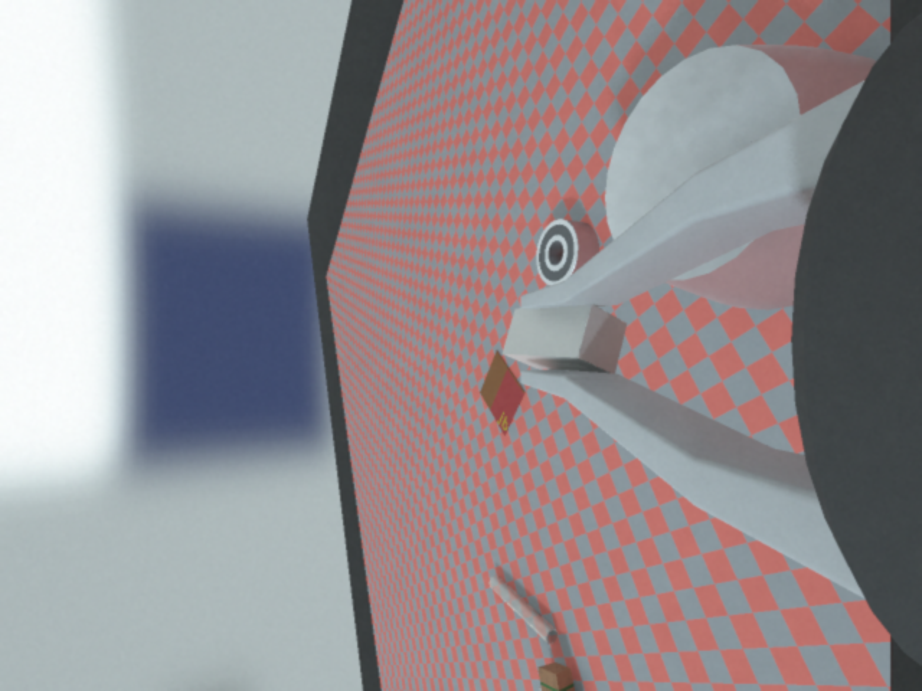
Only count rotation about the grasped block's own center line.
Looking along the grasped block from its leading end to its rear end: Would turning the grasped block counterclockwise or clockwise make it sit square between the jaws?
clockwise
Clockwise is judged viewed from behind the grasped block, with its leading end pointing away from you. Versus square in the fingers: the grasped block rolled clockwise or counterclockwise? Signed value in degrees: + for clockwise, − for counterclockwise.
20
